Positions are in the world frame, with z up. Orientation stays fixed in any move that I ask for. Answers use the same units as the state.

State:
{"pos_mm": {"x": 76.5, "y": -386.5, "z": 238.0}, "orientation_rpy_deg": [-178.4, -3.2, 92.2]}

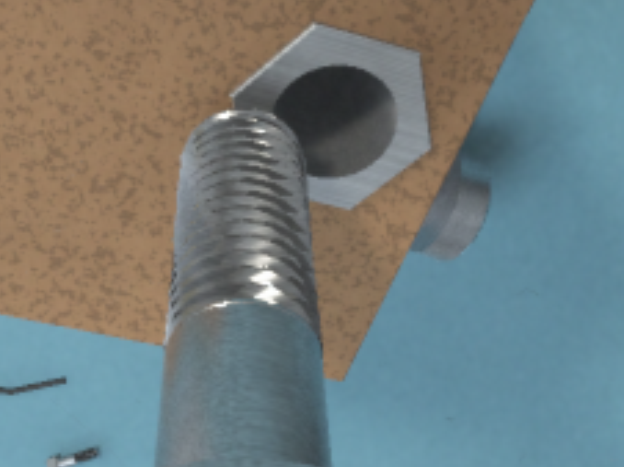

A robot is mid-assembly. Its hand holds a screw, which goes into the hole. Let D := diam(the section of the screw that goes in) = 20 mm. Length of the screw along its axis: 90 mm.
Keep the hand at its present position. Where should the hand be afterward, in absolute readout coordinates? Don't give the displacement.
{"x": 76.5, "y": -386.5, "z": 238.0}
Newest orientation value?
[-178.4, -3.2, 92.2]
